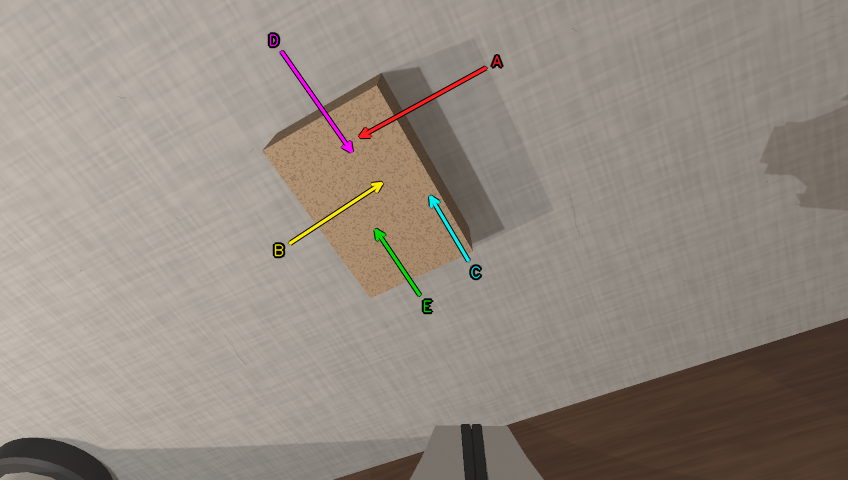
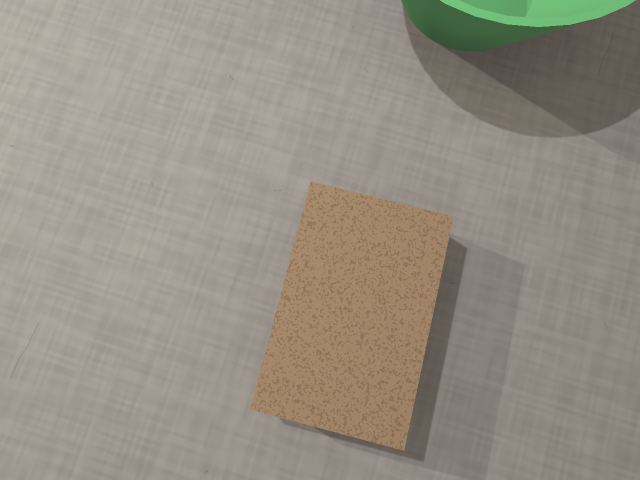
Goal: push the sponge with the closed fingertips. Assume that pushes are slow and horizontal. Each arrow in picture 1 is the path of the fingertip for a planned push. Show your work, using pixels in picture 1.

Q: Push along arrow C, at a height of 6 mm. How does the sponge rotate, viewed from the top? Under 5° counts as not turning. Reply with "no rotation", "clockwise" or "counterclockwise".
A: Center of mass: (375, 192)
Path: (468, 260) to (430, 197)
Looking along the push, its line passes 23 mm right of the center of mass.
Pushing on the right turns it counterclockwise.
Answer: counterclockwise
